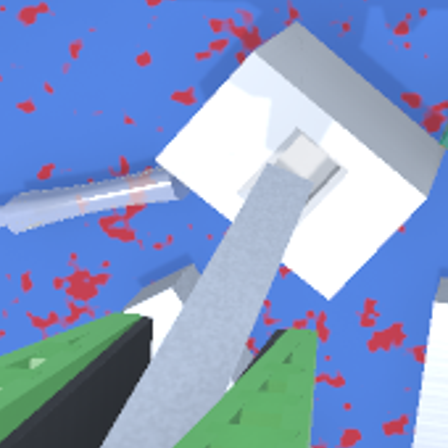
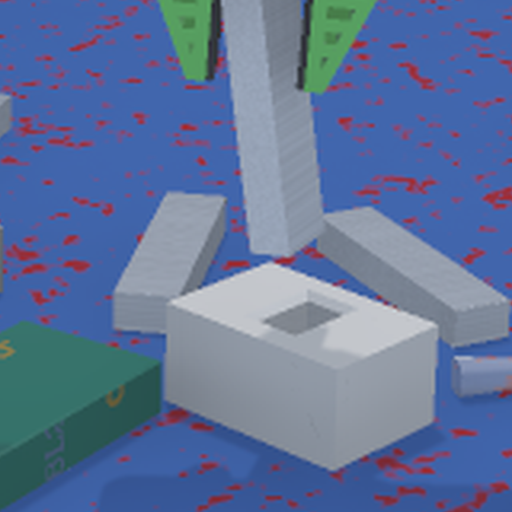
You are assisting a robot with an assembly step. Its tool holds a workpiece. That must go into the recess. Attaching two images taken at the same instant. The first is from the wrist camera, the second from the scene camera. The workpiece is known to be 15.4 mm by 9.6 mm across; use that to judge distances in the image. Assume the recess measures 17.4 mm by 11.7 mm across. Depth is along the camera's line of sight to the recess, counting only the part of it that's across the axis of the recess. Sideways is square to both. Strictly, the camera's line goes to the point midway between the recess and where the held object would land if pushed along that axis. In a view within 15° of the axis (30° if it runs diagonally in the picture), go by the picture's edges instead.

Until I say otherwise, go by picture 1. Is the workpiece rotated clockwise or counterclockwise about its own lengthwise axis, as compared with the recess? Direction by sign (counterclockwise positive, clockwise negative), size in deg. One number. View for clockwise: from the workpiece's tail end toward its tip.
12
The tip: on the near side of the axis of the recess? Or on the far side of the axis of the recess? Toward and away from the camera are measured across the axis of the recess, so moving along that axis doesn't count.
near side
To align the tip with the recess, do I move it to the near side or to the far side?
far side
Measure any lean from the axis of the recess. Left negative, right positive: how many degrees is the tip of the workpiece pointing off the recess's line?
-7°
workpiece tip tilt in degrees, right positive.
-7
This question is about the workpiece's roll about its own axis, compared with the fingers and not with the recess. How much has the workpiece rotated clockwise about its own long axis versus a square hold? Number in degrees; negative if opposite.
27
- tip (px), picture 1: (272, 205)
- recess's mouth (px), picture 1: (292, 182)
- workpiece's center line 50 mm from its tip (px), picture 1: (154, 436)
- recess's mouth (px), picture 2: (301, 312)
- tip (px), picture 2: (288, 242)
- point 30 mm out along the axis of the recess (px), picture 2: (306, 185)
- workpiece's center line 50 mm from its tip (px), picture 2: (263, 22)
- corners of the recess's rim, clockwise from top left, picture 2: (255, 315), (308, 293), (347, 308), (294, 330)
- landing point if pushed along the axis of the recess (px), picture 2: (285, 321)
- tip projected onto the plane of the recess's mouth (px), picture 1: (308, 159)
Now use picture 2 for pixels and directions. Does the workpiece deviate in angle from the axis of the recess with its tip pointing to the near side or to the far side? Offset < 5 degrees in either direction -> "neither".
neither
